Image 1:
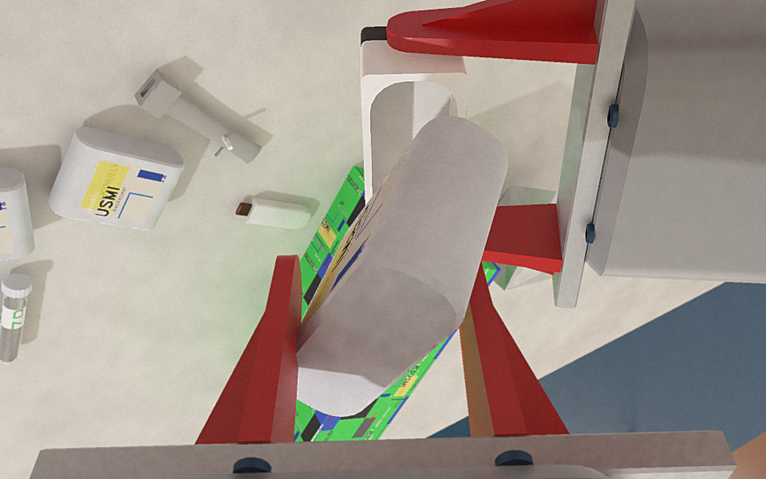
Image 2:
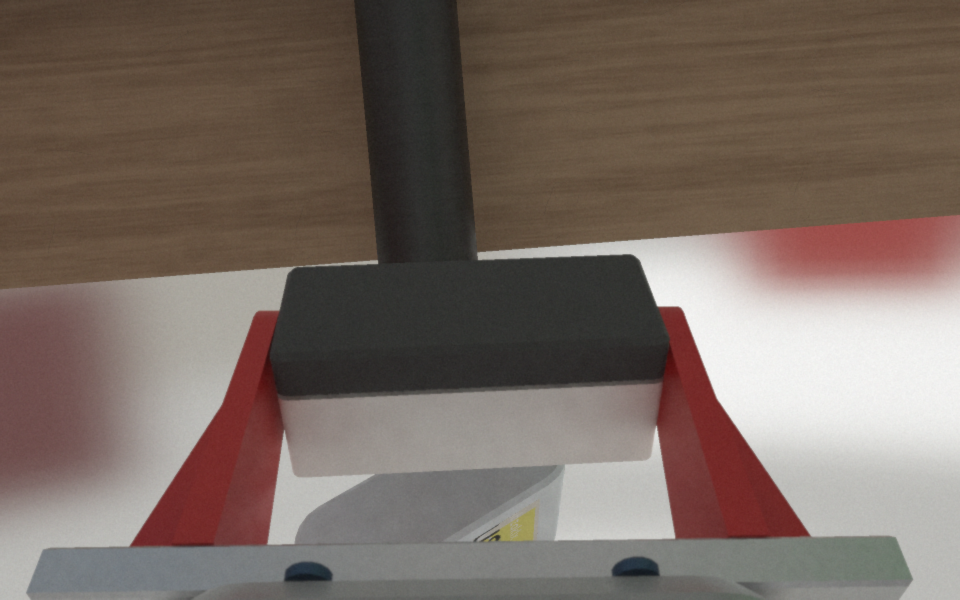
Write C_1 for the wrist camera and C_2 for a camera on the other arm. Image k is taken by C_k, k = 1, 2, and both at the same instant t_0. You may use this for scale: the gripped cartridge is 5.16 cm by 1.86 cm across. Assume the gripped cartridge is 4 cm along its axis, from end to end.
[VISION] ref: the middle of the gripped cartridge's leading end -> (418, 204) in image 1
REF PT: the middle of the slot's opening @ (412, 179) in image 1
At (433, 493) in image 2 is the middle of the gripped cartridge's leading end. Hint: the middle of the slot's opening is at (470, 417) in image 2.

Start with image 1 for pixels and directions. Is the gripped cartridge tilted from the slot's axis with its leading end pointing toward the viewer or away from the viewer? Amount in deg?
Toward, 1°
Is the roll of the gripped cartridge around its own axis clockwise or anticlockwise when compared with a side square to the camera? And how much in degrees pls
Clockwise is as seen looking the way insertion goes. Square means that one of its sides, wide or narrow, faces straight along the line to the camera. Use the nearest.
Clockwise, 12°
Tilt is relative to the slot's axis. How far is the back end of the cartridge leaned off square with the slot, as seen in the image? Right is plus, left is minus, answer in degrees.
-19°
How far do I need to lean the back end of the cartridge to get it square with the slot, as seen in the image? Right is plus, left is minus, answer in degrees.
19°
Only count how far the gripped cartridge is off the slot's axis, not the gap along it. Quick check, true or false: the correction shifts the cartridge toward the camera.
False
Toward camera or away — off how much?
6.7 mm toward the camera.
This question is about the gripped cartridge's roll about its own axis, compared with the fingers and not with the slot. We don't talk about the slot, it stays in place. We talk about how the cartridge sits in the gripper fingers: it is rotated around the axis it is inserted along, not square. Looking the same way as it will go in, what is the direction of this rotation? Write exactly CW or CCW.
CW
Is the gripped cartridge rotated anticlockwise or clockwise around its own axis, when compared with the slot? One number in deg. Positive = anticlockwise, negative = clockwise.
-28
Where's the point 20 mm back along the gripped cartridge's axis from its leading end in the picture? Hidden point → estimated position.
(391, 271)
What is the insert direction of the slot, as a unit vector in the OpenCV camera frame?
[-0.02, -0.67, 0.74]
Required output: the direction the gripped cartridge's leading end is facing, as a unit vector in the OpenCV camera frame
[0.30, -0.67, 0.68]
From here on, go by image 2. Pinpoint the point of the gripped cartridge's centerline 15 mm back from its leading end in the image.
(439, 523)
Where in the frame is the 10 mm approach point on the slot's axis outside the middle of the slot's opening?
(471, 459)
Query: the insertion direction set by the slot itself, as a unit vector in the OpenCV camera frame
[-0.01, -0.81, -0.59]
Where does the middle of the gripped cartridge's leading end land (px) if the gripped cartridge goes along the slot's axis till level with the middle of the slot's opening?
(429, 420)
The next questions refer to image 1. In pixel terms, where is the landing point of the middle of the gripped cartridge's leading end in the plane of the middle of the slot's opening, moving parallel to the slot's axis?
(413, 156)
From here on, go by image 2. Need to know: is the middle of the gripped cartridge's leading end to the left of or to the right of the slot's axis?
Left
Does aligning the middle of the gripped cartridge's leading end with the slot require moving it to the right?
Yes
